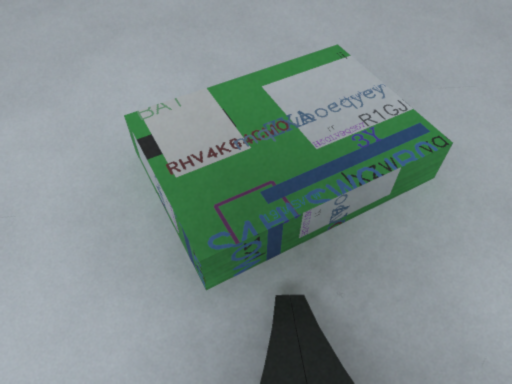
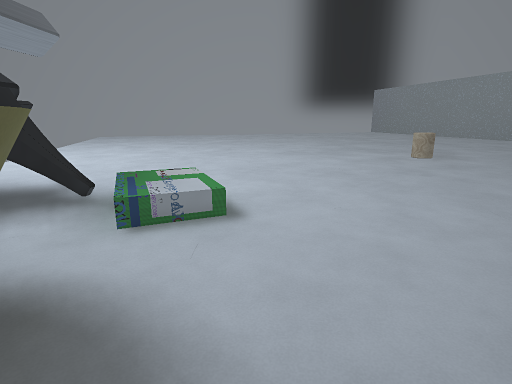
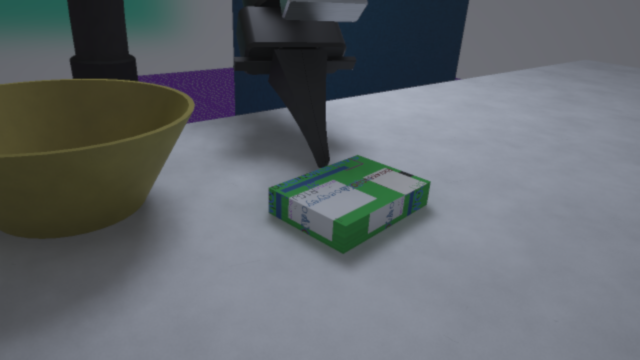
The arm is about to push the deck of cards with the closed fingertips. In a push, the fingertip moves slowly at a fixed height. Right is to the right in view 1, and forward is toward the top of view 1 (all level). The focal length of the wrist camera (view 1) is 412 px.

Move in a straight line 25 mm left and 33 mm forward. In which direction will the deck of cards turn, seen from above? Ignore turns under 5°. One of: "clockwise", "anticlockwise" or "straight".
clockwise

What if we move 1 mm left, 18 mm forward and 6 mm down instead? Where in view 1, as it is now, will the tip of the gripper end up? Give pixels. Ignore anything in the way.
[282, 262]

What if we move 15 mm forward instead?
[286, 261]
